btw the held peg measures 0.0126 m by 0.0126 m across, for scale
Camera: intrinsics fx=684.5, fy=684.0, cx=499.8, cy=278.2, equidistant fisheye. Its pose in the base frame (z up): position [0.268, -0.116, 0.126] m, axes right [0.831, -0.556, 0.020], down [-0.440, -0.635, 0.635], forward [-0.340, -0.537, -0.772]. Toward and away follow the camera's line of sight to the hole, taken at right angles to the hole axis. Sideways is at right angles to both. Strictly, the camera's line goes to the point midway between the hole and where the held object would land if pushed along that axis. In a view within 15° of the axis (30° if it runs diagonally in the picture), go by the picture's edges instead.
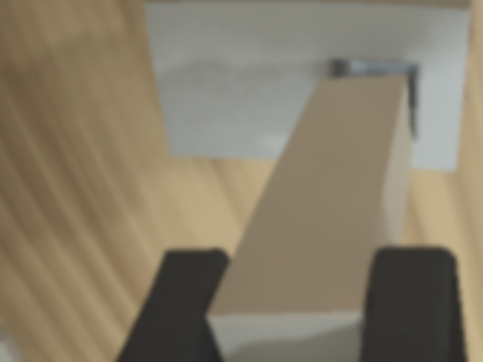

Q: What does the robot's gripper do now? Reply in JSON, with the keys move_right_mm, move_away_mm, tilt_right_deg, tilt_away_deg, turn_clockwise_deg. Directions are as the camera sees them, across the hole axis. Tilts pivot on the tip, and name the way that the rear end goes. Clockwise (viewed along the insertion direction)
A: {"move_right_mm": 0.4, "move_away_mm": 1.5, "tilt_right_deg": 0, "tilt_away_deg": 7, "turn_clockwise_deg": 6}

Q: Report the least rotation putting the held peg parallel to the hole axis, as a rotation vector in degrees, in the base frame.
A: [5, -6, 0]

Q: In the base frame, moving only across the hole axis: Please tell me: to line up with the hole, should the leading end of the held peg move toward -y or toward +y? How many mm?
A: -y, 1 mm

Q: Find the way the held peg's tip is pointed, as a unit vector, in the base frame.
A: [-0.05, -0.02, -1.00]
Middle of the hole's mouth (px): [373, 100]
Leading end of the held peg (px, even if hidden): [366, 116]
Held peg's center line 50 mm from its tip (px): [302, 352]
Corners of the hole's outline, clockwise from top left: [332, 62], [416, 66], [413, 137], [334, 133]
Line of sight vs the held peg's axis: 24.2°
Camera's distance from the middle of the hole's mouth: 10.8 cm
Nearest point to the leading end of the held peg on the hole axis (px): [366, 125]
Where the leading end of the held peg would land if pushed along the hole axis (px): [373, 92]
